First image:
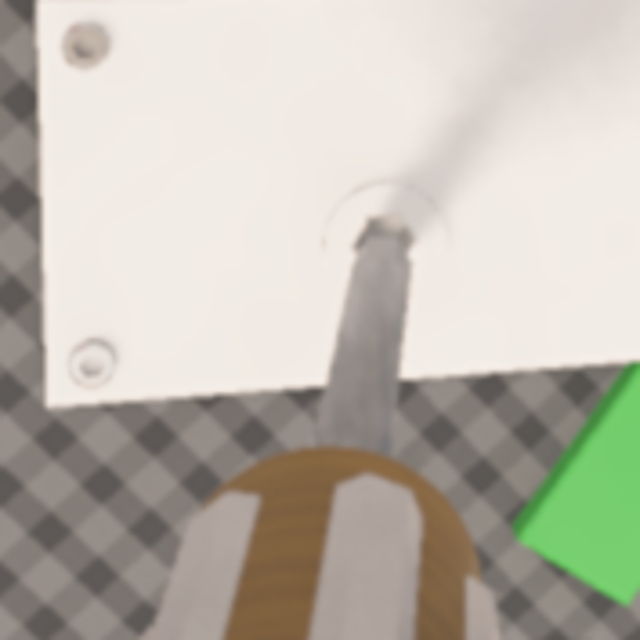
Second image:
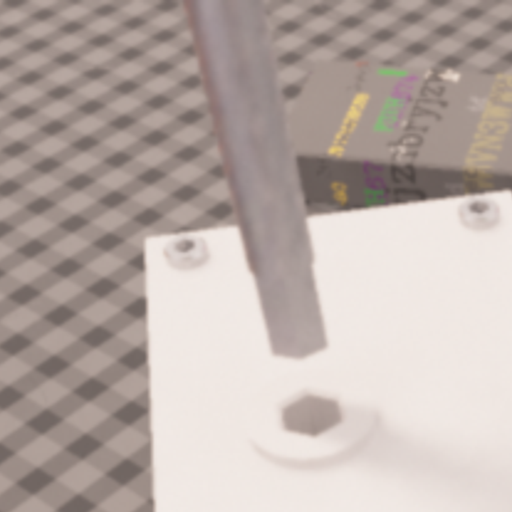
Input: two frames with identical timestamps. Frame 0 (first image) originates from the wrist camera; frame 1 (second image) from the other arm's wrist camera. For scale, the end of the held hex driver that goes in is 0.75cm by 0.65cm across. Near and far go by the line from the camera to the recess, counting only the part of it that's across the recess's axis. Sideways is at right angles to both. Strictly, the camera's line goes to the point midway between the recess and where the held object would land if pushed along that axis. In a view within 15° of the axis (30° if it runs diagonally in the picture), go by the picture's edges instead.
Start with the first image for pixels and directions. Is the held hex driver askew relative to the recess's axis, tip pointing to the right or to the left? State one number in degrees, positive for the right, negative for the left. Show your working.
Tip at [383, 262]
50 mm back along its center line: [355, 429]
If it were straight, that would be at [455, 420]
The difference has a component of 95.0 px to the left
At about 10.55 px/mm, that's 95.0 / 10.55 = 9.0 mm
Its rear end leans asin(9.0 / 50) = 10° that way, so its tip points to the right
Answer: 10
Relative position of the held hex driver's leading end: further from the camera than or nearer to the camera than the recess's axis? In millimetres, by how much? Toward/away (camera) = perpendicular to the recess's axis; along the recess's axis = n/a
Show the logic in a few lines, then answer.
The first image: tip at [383, 262], recess at [385, 244]
The second image: tip at [300, 346], recess at [310, 411]
Let g be the gap along the axis, d the offset away from the first image's camera, and s the offset to the right in the first image
s ≈ -1.2 mm
In the first image it looks 1.8 mm out along the axis: 0.33 g + 0.94 d + 0.01 s = 1.8
In the second image it looks 7.3 mm out along the axis: 0.76 g - 0.24 d - 0.61 s = 7.3
Solving: g = 8.3 mm, d = -1.0 mm
Answer: nearer, 1.0 mm
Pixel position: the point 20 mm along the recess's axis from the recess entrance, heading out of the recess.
[409, 294]
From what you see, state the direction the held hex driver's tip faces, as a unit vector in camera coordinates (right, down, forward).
[-0.06, -0.15, 0.99]
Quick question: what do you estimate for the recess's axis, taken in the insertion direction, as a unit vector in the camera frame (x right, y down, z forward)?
[-0.25, -0.14, 0.96]
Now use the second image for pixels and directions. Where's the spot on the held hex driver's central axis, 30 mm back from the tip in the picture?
[238, 69]
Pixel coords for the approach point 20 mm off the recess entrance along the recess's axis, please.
[278, 268]
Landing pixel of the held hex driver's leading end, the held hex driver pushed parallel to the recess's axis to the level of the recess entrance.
[312, 403]
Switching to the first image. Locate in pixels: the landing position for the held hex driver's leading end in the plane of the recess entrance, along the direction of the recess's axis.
[374, 241]
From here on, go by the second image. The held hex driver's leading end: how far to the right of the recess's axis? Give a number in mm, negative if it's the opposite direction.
0.5
